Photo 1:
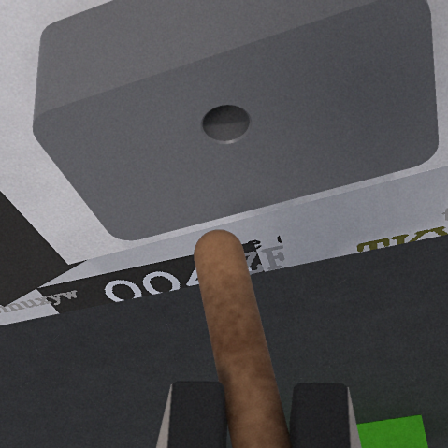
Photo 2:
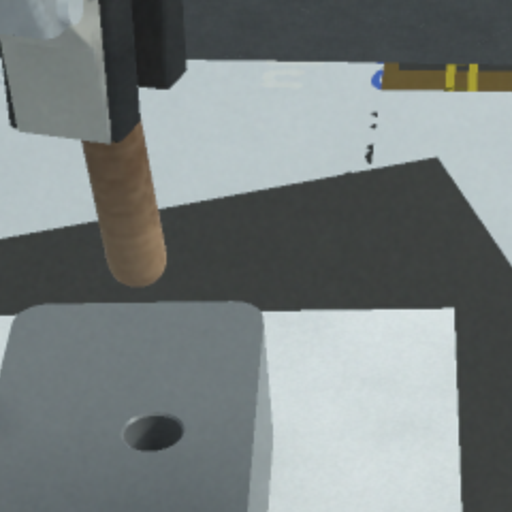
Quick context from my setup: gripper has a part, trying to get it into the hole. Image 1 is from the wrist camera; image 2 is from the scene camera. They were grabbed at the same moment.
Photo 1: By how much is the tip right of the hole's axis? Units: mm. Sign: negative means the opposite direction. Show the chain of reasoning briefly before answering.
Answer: Tip at (214, 235), hole at (226, 125)
Gap along the axis ≈ 26.1 mm
Pushed straight in, it lands at (206, 128)
Its miss has a component of 19.5 px left
Scale that way ≈ 5.14 px/mm
Offset = 19.5 / 5.14 = 3.8 mm
Answer: -3.8
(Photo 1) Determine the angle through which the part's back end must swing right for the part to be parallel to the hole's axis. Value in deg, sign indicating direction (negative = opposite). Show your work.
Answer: Tip at (214, 235)
30 mm back along its center line: (248, 385)
If it were straight, that would be at (225, 388)
The difference has a component of 23.1 px right
At about 6.35 px/mm, that's 23.1 / 6.35 = 3.6 mm
Its back end leans asin(3.6 / 30) = 7° that way, so its tip points left
Answer: -7
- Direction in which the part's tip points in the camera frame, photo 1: [-0.17, -0.87, 0.46]
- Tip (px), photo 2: (141, 279)
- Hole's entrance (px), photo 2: (152, 431)
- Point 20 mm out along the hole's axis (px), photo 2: (138, 327)
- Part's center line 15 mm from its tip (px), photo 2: (125, 200)
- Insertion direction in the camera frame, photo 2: [-0.01, 0.74, 0.67]
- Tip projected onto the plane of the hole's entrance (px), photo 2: (159, 416)
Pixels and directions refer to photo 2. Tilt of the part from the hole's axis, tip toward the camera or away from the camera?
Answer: Away
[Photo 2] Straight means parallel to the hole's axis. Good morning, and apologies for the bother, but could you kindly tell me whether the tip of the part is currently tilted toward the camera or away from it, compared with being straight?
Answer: Away
